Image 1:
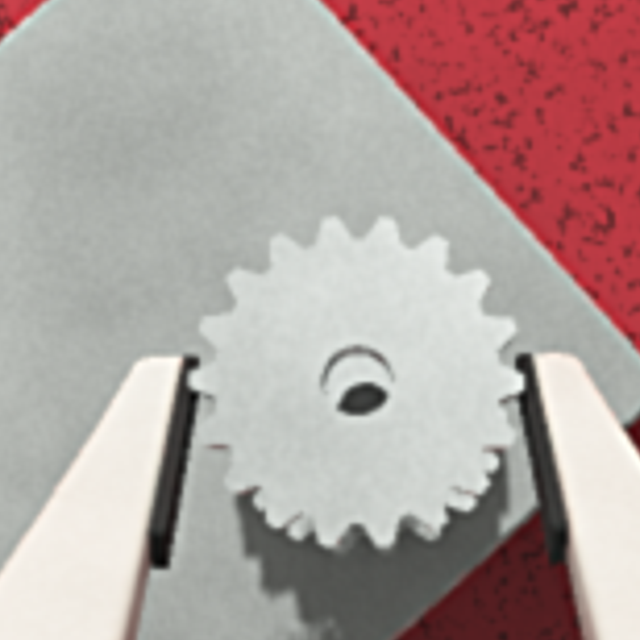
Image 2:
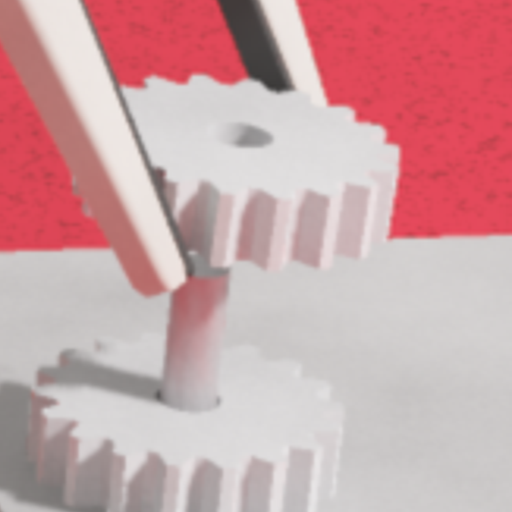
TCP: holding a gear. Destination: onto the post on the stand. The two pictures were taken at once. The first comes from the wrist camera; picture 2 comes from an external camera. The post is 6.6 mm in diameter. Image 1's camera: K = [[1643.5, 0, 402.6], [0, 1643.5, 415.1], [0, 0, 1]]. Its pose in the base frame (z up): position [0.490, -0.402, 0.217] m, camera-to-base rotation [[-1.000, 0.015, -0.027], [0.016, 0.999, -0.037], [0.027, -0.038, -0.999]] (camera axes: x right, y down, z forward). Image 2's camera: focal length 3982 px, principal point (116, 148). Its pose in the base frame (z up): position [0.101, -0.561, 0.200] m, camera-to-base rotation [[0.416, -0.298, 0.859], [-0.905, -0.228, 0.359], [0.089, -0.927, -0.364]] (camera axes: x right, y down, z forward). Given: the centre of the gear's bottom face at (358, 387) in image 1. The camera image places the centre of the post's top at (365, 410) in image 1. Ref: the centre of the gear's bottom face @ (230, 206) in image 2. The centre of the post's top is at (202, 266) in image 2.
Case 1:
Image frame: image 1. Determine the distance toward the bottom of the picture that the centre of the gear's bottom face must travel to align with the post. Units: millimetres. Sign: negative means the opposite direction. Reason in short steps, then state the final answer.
Lower end at (358, 387), post at (365, 410)
Gap along the axis ≈ 7.7 mm
Pushed straight on, it lands at (358, 391)
Its miss has a component of 18.9 px toward the top of the picture
Scale that way ≈ 8.47 px/mm
Offset = 18.9 / 8.47 = 2.2 mm
Answer: 2.2

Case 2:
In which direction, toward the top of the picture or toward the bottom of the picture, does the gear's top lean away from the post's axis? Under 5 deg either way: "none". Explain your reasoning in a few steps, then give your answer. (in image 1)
Lower end at (358, 387)
10 mm back along its center line: (357, 379)
If it were straight, that would be at (358, 382)
The difference has a component of 3.0 px toward the top of the picture
At about 9.32 px/mm, that's 3.0 / 9.32 = 0.3 mm
Its top leans asin(0.3 / 10) = 2° that way, so its lower end points toward the bottom of the picture
Answer: none

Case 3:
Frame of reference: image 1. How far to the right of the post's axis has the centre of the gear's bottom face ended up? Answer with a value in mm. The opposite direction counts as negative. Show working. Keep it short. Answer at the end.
Lower end at (358, 387), post at (365, 410)
Gap along the axis ≈ 7.7 mm
Pushed straight on, it lands at (358, 391)
Its miss has a component of 7.3 px to the left
Scale that way ≈ 8.49 px/mm
Offset = 7.3 / 8.49 = 0.9 mm
Answer: -0.9

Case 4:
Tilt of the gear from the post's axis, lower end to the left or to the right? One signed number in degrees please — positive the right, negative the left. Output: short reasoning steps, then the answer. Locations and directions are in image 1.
Lower end at (358, 387)
10 mm back along its center line: (357, 379)
If it were straight, that would be at (358, 382)
The difference has a component of 1.4 px to the left
At about 9.34 px/mm, that's 1.4 / 9.34 = 0.1 mm
Its top leans asin(0.1 / 10) = 1° that way, so its lower end points to the right
Answer: 1
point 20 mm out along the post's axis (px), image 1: (366, 402)
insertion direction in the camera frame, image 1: [-0.03, 0.04, 1.00]
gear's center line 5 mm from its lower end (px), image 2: (236, 165)
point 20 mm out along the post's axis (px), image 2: (219, 102)
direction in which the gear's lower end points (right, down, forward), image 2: [-0.12, 0.92, 0.36]
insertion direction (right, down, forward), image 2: [-0.09, 0.93, 0.36]
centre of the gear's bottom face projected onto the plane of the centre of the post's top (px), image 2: (223, 268)

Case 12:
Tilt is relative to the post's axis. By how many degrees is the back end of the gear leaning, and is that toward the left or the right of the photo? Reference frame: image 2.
2°, toward the right.
